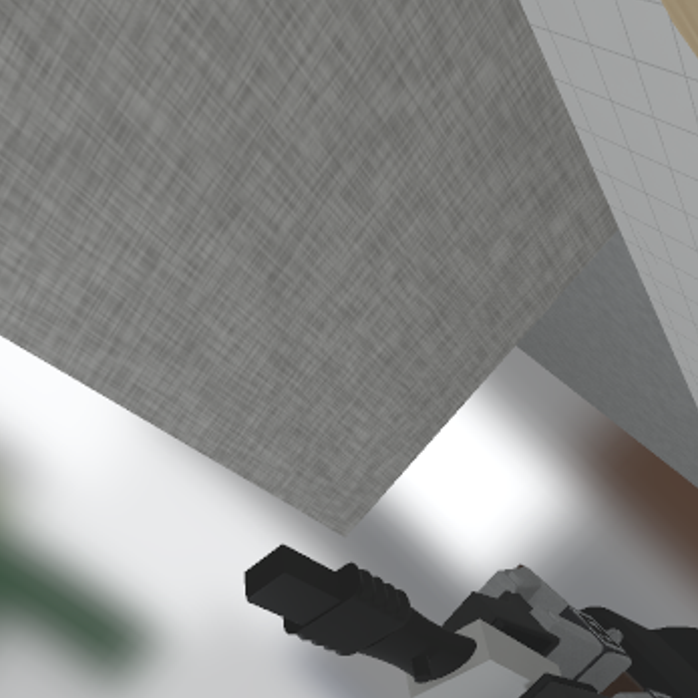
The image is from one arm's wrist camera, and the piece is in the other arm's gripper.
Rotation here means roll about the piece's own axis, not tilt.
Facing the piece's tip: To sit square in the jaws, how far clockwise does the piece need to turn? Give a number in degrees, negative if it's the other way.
-20
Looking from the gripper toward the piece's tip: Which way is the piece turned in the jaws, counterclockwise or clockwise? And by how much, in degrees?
Counterclockwise, 20°
